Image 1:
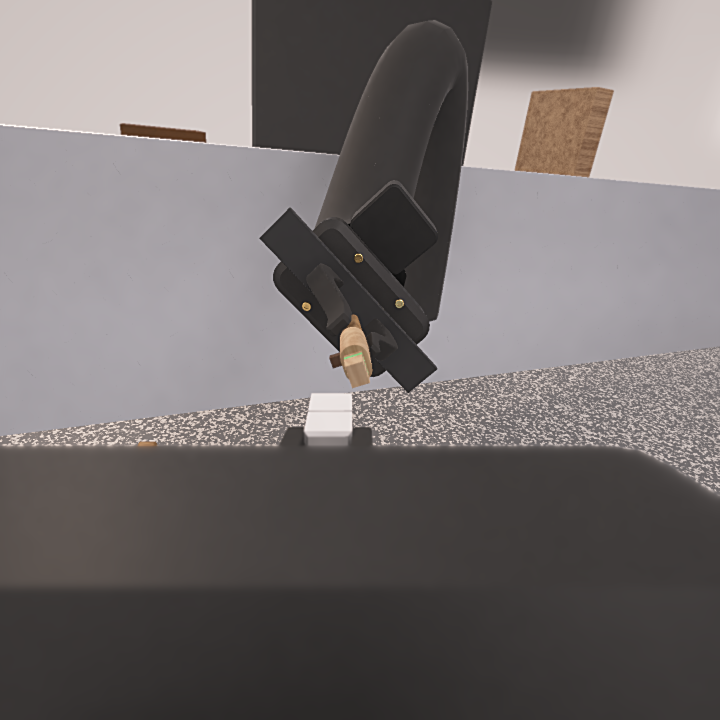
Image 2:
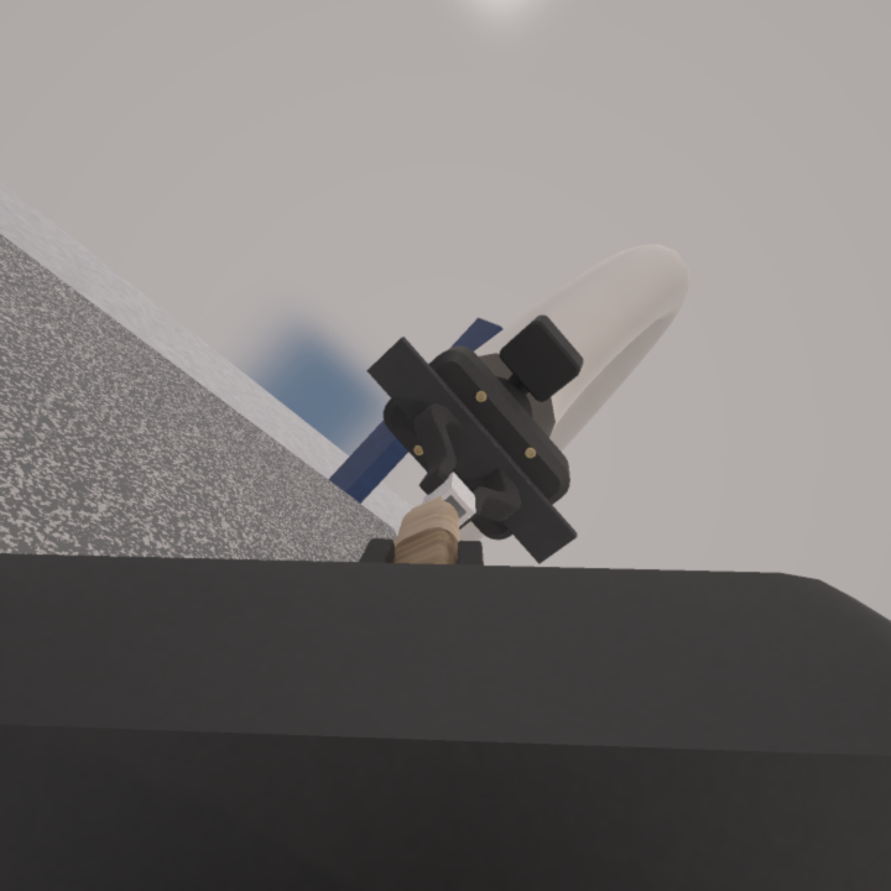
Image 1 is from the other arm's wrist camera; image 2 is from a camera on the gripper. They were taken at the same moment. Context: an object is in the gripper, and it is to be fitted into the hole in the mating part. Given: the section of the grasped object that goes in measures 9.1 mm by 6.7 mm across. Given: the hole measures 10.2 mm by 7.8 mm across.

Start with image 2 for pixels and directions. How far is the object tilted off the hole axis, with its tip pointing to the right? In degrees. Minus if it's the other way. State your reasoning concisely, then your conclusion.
Tip at [431, 512]
30 mm back along its center line: [426, 549]
If it were straight, that would be at [423, 547]
The difference has a component of 3.4 px to the right
At about 4.42 px/mm, that's 3.4 / 4.42 = 0.8 mm
Its tail end leans asin(0.8 / 30) = 2° that way, so its tip points to the left
Answer: -2
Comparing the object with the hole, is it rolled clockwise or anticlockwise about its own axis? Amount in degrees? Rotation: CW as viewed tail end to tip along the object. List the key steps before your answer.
Across its tip, its midline runs from [417, 518] to [445, 506]
Matched to the hole, that would run from [419, 522] to [442, 502]
So it's rolled about 17° clockwise
Answer: 17° clockwise
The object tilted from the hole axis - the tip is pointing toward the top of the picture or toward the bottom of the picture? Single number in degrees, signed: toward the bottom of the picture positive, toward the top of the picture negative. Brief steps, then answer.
Tip at [431, 512]
30 mm back along its center line: [426, 549]
If it were straight, that would be at [423, 547]
The difference has a component of 1.5 px toward the bottom of the picture
At about 4.26 px/mm, that's 1.5 / 4.26 = 0.4 mm
Its tail end leans asin(0.4 / 30) = 1° that way, so its tip points toward the top of the picture
Answer: -1
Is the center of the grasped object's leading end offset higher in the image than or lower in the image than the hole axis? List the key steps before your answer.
Tip at [431, 512], hole at [447, 513]
Gap along the axis ≈ 25.9 mm
Pushed straight in, it lands at [436, 491]
Its miss has a component of 22.4 px toward the top of the picture
Scale that way ≈ 3.02 px/mm
Offset = 22.4 / 3.02 = 7.4 mm
Answer: higher
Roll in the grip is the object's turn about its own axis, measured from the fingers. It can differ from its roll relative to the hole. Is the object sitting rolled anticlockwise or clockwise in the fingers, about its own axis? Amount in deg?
25° anticlockwise
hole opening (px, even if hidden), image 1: [332, 414]
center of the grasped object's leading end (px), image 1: [357, 375]
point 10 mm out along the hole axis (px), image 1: [333, 400]
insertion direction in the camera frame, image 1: [0.02, 0.34, -0.94]
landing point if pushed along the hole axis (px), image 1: [358, 407]
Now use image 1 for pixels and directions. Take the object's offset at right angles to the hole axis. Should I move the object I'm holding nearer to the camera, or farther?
I should move it farther.
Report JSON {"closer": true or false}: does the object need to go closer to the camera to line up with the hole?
{"closer": false}
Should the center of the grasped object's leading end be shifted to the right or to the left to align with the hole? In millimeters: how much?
7.8 mm left
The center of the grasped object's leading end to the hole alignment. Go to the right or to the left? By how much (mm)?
7.8 mm left
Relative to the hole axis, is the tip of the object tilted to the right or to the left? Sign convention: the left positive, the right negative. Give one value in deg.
-1
